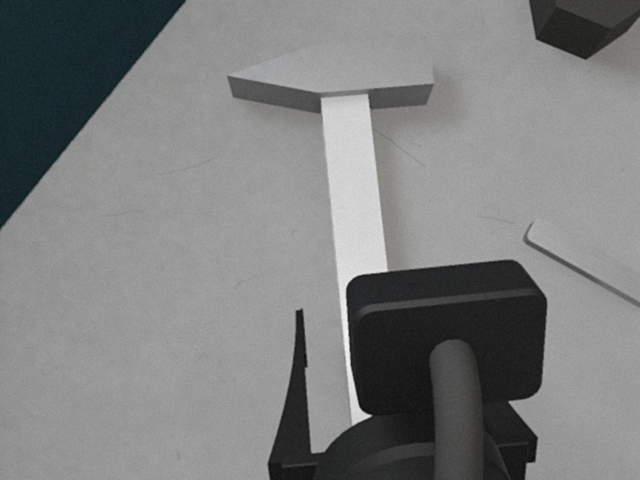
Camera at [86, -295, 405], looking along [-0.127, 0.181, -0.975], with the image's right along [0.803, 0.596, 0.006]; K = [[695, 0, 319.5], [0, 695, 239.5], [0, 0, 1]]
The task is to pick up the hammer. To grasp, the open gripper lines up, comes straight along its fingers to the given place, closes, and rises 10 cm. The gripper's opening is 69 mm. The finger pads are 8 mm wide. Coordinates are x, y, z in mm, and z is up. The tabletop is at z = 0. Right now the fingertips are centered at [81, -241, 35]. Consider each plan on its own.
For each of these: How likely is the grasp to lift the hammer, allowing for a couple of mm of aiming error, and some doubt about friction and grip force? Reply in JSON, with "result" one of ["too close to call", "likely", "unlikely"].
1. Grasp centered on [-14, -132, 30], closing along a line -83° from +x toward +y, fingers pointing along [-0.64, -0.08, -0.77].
{"result": "unlikely"}
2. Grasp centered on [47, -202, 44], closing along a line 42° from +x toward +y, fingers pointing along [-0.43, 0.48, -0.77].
{"result": "unlikely"}
